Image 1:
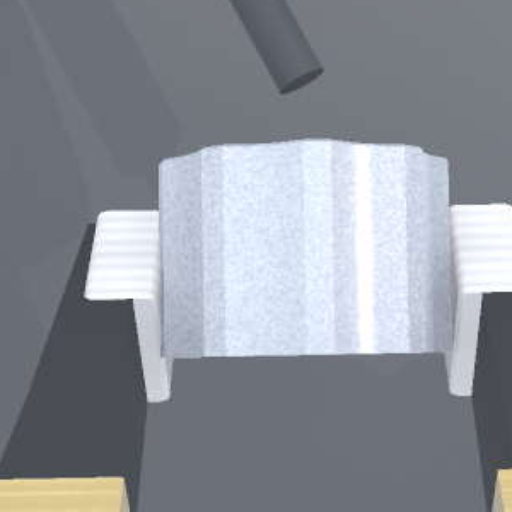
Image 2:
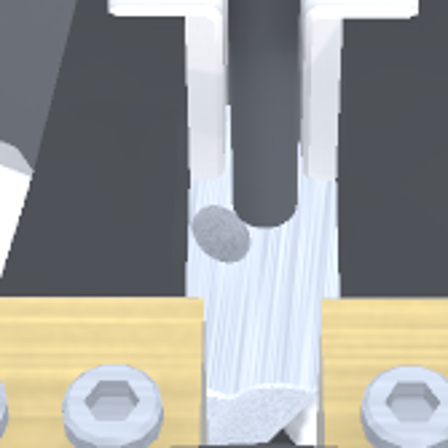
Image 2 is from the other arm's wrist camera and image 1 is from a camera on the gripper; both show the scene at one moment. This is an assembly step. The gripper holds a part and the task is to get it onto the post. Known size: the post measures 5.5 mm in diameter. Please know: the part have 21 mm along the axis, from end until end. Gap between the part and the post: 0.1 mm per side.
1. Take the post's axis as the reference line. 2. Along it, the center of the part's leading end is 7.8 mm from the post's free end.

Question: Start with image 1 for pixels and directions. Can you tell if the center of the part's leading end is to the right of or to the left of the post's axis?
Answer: Left

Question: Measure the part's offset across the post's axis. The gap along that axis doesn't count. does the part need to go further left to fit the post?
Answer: no

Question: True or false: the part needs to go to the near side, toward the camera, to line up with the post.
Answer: True

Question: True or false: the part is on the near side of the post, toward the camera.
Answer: False

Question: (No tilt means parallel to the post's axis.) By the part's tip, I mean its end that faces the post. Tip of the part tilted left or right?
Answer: Right

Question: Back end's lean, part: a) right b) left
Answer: b

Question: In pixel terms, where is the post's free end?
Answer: (302,81)

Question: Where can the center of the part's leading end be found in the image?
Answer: (303,164)

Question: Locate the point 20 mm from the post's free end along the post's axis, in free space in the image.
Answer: (390,241)

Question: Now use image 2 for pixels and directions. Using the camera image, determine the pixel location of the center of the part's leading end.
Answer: (221,233)

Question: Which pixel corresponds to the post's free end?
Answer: (265,202)

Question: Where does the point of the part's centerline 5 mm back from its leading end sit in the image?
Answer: (196,261)

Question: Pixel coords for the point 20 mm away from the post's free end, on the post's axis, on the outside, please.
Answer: (265,337)

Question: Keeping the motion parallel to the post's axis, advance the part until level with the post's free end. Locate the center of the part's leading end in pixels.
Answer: (219,178)

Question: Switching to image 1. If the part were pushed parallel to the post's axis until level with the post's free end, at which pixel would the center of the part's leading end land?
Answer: (270,103)
